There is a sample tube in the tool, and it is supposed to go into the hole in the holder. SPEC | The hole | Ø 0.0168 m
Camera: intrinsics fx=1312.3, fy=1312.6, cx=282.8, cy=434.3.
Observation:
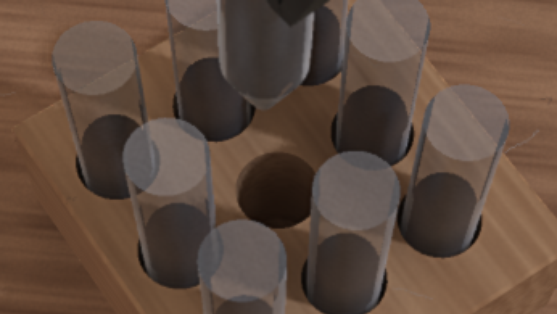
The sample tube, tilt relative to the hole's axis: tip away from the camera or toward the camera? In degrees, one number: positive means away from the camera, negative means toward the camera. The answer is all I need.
1
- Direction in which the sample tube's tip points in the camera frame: [-0.03, 0.27, 0.96]
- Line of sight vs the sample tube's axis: 30°

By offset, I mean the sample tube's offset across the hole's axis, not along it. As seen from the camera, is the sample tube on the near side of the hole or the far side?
near
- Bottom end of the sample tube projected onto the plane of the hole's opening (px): x=264, y=199
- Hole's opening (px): x=277, y=190
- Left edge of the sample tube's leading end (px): x=252, y=100

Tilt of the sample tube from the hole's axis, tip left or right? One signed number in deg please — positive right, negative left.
-1
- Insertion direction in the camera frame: [-0.01, 0.29, 0.96]
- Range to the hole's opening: 26.4 cm
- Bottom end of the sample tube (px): x=263, y=100
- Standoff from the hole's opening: 36 mm
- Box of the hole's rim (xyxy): [235, 152, 320, 228]
